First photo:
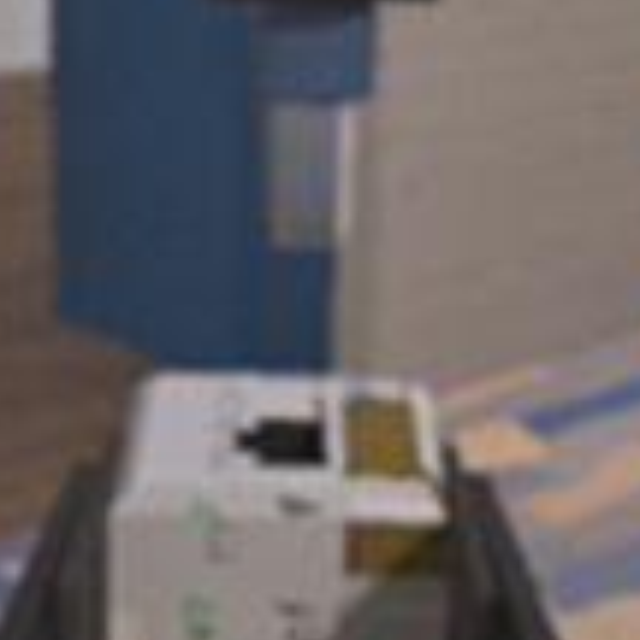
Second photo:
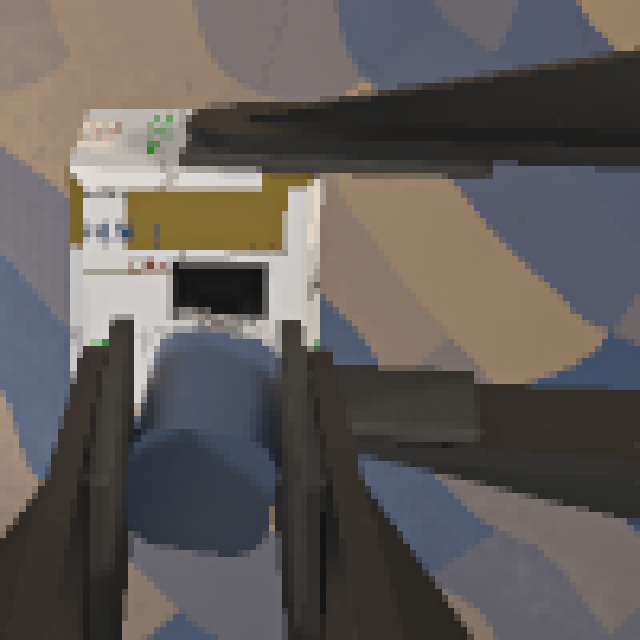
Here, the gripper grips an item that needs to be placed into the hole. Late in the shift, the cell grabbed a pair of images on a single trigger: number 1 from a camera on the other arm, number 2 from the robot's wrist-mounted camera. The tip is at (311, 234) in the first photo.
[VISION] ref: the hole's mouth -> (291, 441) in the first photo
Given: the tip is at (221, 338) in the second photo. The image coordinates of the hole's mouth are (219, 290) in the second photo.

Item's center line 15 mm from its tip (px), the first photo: (315, 92)
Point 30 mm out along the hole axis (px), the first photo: (298, 177)
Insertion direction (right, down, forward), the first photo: [-0.02, 0.95, 0.30]
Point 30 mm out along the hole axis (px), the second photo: (221, 369)
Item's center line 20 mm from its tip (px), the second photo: (212, 399)
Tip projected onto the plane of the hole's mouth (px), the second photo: (220, 279)
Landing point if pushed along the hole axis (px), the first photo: (305, 442)
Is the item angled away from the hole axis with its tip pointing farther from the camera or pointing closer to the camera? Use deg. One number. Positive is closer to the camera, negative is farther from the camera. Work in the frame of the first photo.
3.0
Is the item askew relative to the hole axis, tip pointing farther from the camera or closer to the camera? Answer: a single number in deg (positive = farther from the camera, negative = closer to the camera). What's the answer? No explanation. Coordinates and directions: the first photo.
-3.0
